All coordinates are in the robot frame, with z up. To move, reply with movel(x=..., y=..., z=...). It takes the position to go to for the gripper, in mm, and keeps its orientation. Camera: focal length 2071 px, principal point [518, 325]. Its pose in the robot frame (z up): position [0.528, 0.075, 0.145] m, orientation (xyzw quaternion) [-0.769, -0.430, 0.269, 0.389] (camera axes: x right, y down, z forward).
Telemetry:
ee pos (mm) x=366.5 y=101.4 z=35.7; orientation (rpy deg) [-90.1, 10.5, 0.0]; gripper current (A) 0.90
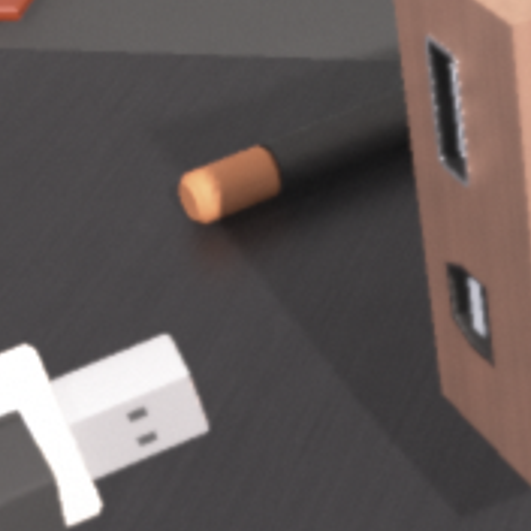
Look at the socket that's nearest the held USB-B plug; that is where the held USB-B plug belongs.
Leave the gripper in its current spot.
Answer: movel(x=366.5, y=101.4, z=35.7)
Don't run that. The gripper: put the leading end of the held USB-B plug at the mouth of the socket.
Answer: movel(x=370.6, y=129.4, z=34.7)
